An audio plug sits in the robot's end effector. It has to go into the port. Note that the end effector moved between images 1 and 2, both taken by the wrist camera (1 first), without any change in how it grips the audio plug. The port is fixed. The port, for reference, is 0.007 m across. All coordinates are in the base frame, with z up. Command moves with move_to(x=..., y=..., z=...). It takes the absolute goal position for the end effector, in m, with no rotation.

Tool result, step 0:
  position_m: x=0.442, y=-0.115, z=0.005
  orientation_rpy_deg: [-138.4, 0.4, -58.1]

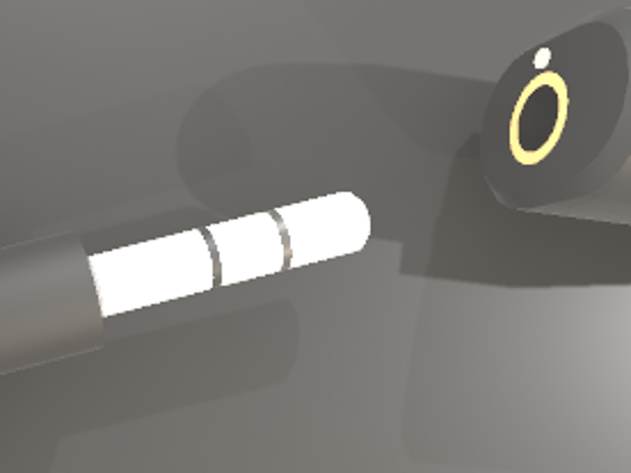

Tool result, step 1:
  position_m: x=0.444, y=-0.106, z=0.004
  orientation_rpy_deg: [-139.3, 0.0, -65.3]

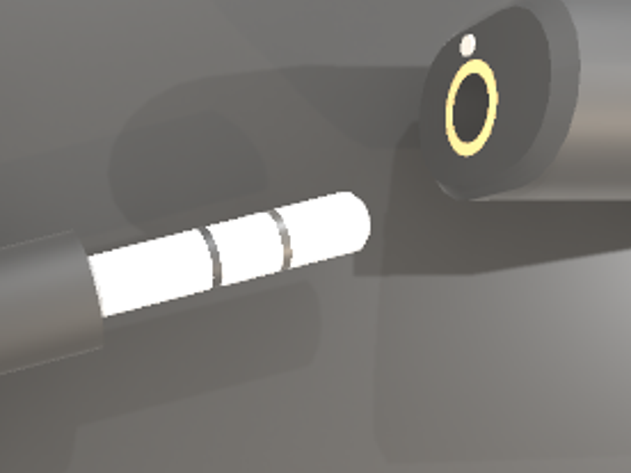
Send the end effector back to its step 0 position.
move_to(x=0.442, y=-0.115, z=0.005)
